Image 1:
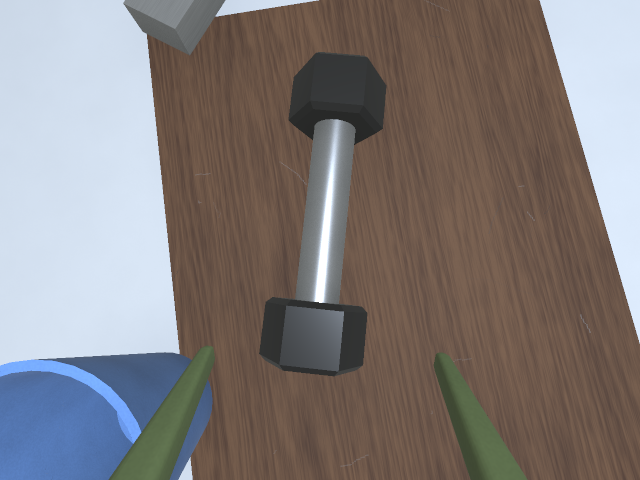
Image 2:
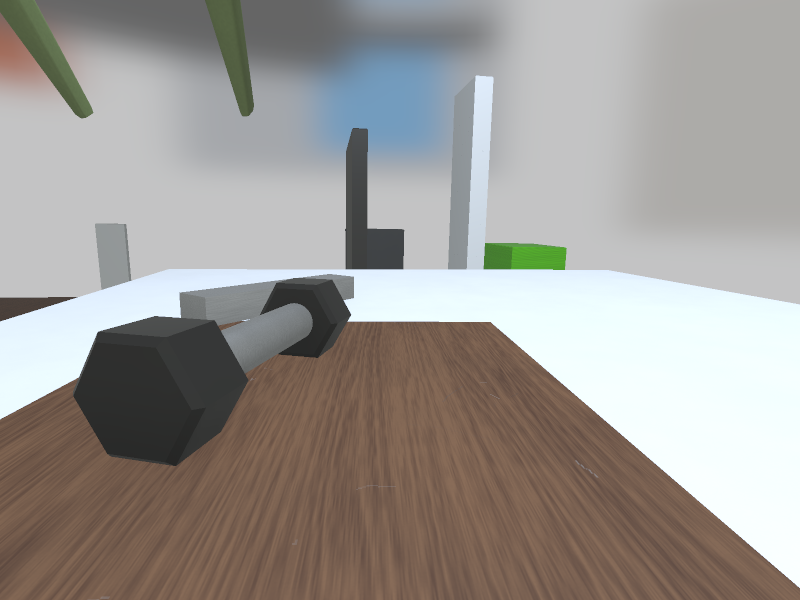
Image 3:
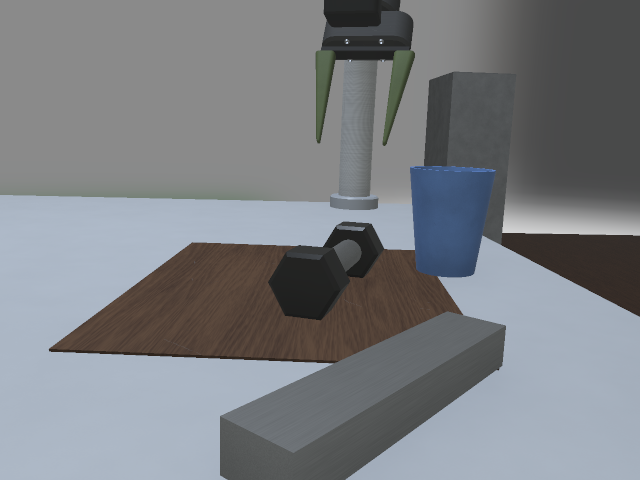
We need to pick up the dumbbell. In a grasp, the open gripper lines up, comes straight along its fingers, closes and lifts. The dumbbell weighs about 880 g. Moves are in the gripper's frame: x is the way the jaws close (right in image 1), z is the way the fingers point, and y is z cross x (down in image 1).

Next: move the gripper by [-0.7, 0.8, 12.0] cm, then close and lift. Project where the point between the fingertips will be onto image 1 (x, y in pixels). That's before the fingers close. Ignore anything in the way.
[314, 213]

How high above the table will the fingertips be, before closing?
2.2 cm

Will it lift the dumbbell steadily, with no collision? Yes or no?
Yes
